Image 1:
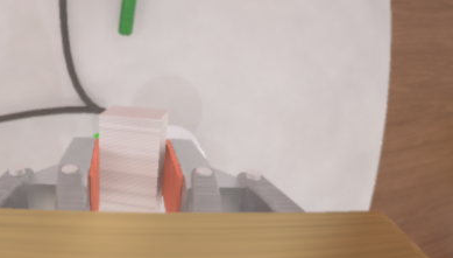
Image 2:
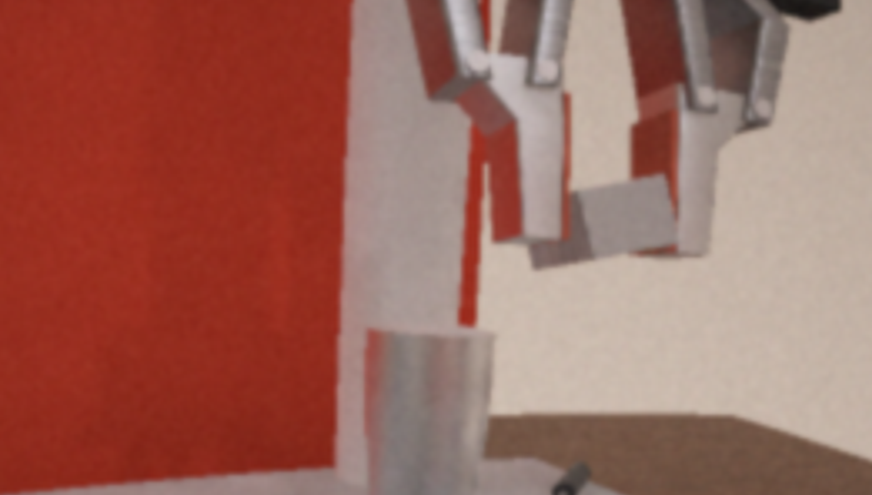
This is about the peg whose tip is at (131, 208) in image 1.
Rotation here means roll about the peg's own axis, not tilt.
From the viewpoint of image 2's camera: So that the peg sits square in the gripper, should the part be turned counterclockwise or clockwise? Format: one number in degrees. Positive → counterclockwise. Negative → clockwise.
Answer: -16
